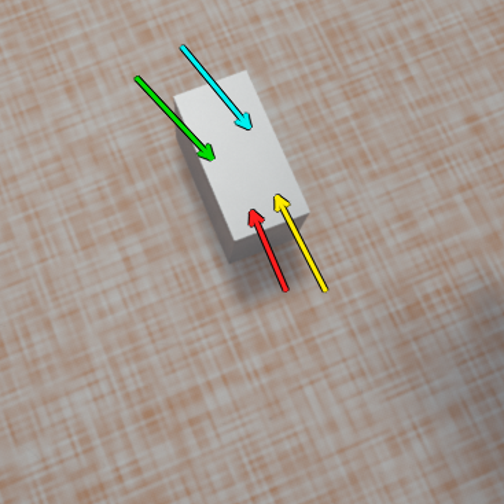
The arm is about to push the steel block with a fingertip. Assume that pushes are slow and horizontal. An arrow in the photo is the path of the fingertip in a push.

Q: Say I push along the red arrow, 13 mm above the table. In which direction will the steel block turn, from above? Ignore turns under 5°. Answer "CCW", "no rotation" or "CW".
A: no rotation
